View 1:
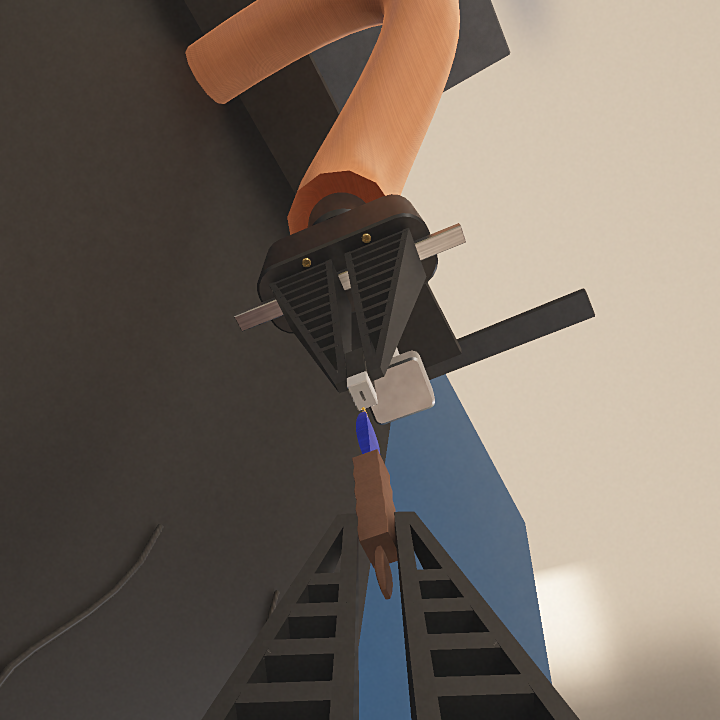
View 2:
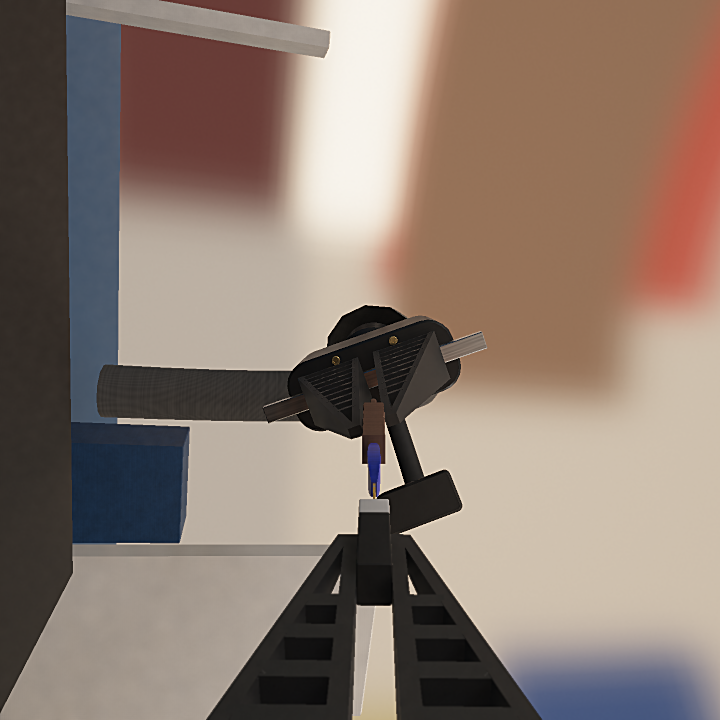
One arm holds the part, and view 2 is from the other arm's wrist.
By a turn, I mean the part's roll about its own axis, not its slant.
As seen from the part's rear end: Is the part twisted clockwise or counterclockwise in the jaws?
Counterclockwise

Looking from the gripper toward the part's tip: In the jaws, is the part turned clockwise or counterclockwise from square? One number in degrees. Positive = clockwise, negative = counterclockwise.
-19

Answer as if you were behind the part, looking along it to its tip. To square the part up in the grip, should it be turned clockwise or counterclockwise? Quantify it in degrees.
19° clockwise

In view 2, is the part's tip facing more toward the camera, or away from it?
Toward
